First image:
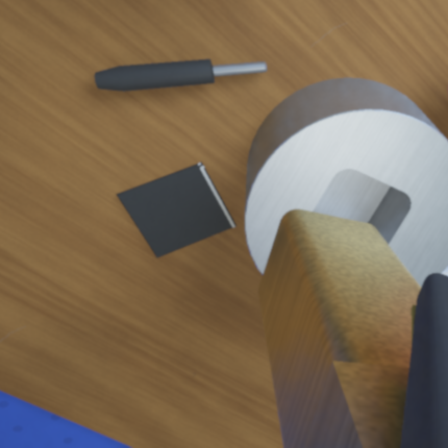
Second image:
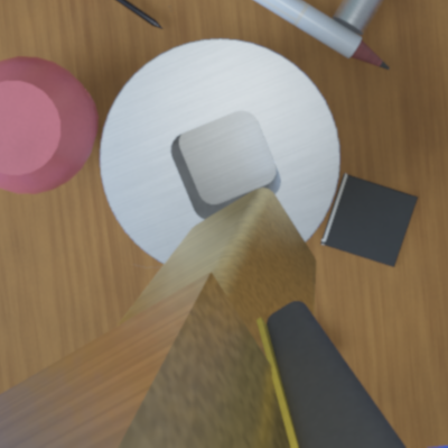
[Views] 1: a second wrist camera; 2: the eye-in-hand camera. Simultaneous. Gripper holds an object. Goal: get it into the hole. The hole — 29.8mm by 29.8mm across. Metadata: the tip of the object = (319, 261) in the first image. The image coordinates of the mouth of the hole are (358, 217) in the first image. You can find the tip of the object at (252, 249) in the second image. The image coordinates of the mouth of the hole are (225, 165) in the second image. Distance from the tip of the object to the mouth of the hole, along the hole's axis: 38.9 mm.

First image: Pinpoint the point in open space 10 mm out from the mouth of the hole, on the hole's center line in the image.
(363, 231)
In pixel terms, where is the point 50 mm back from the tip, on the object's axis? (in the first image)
(363, 363)
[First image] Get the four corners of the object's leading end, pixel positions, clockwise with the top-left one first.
(287, 209), (375, 228), (348, 308), (259, 296)
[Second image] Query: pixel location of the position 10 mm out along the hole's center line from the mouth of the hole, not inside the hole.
(225, 170)
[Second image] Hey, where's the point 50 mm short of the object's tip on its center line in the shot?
(217, 340)
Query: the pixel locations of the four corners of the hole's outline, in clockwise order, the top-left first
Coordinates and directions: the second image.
(164, 140), (251, 104), (286, 191), (200, 226)
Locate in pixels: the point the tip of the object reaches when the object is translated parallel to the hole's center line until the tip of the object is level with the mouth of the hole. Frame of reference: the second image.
(250, 217)
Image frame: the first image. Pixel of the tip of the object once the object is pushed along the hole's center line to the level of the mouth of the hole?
(308, 199)
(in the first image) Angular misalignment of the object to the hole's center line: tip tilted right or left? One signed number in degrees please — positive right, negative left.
-6
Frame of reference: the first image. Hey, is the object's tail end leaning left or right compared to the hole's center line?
Right
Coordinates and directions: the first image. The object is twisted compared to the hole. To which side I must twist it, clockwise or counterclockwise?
Clockwise
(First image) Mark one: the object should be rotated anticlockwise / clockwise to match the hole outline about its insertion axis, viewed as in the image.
clockwise
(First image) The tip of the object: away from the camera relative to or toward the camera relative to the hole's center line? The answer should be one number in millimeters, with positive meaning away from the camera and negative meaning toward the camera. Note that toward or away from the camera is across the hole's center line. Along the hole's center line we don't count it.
-11.6
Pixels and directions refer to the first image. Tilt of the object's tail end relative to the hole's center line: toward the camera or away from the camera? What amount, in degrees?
Toward, 7°
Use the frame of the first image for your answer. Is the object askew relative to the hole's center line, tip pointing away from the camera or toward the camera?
Away
